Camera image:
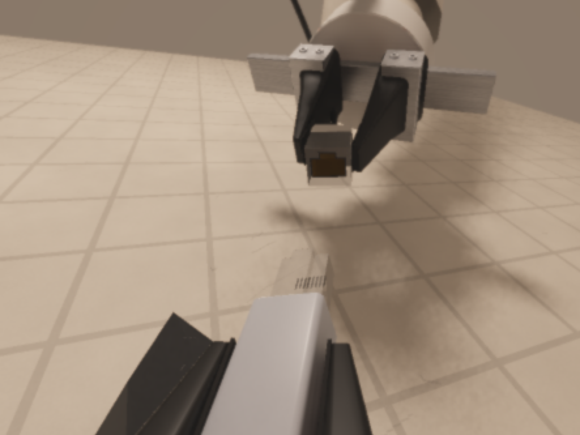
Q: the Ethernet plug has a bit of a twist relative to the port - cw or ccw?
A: ccw

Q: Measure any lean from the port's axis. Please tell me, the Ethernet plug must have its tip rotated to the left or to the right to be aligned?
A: To the left.

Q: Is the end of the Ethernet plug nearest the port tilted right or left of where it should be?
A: right

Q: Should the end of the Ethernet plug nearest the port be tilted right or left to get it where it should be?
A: left

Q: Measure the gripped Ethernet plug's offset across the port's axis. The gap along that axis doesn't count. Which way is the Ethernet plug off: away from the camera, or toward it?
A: away
